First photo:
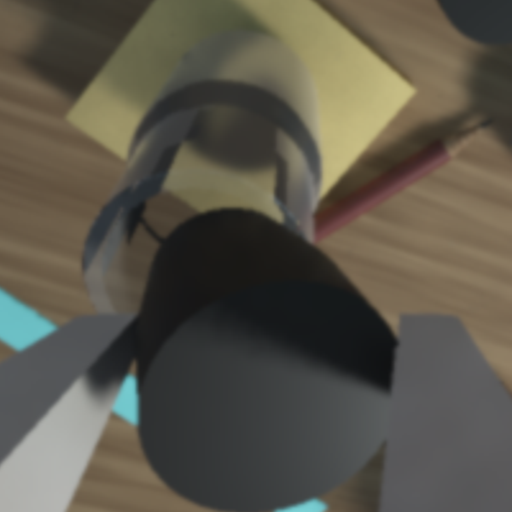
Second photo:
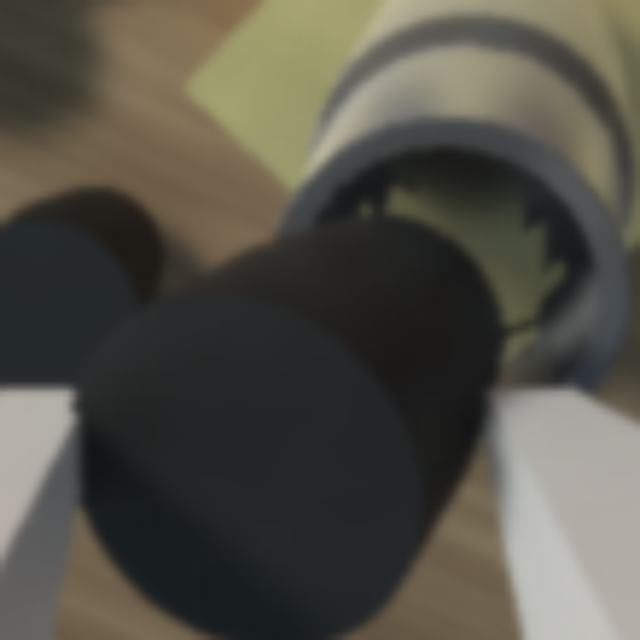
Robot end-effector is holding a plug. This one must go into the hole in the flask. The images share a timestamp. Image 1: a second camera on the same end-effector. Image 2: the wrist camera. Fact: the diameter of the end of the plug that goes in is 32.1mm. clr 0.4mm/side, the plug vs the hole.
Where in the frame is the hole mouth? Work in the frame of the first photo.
(200, 275)

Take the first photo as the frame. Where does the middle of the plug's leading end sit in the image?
(228, 278)

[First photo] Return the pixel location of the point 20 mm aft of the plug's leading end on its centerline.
(250, 332)

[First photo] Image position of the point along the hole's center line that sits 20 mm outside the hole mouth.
(185, 335)

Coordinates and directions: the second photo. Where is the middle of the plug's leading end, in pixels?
(389, 327)

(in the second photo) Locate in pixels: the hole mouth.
(445, 293)

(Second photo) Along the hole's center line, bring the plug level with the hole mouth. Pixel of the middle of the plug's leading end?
(394, 310)

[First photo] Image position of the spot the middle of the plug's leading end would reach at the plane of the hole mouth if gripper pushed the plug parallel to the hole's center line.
(231, 262)

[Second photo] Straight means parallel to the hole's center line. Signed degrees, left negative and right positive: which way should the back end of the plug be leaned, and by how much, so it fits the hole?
+13°

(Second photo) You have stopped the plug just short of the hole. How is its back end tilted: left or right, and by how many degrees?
Left, 13°

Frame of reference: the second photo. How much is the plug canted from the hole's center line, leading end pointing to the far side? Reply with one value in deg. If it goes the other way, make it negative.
-5

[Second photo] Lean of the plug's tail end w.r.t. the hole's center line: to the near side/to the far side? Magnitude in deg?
5 degrees to the far side

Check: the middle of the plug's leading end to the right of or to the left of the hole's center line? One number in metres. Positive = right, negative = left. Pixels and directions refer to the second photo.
-0.005

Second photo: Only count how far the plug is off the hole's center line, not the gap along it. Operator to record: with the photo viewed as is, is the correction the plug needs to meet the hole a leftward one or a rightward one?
Rightward

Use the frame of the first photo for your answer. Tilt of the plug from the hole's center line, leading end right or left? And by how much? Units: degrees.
13 degrees left

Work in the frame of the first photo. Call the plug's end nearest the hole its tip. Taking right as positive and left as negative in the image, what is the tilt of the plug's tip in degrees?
-13°

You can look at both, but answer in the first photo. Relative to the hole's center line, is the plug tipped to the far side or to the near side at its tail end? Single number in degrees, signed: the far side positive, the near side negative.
-6

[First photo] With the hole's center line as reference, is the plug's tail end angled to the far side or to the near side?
Near side
